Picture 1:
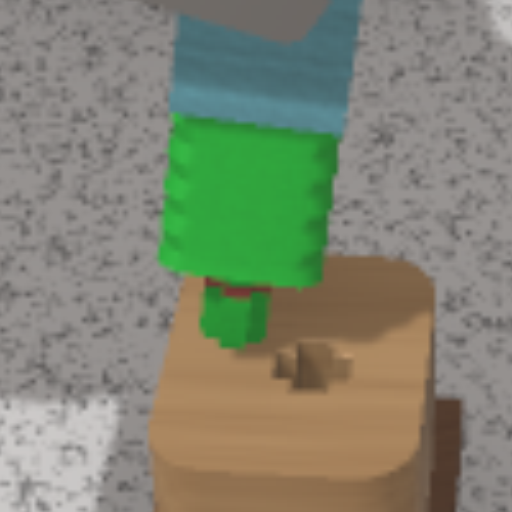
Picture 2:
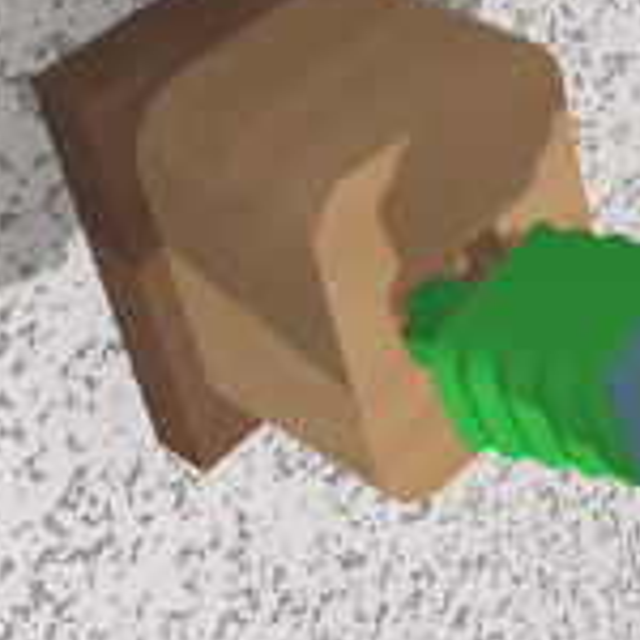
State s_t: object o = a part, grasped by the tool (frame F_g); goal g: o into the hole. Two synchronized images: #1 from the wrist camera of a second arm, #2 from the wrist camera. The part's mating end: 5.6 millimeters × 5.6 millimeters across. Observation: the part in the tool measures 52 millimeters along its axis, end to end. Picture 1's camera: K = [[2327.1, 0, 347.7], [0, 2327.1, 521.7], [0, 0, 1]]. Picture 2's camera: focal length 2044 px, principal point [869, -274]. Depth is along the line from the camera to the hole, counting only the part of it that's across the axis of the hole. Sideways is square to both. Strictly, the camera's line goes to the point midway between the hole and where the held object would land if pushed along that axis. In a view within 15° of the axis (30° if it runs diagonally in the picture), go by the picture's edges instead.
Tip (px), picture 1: [232, 335]
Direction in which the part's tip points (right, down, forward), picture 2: [-0.84, 0.02, 0.53]
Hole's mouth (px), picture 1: [313, 366]
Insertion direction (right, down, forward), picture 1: [0.02, 0.72, 0.69]
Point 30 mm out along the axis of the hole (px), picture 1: [302, 61]
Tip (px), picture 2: [423, 318]
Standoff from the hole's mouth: 1.3 mm
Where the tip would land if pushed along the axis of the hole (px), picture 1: [233, 346]
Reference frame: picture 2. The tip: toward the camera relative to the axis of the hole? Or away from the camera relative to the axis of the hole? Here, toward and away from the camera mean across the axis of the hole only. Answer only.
Toward
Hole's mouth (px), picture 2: [490, 269]
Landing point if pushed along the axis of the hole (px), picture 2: [410, 311]
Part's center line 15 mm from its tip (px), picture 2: [599, 350]
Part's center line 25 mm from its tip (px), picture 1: [264, 59]
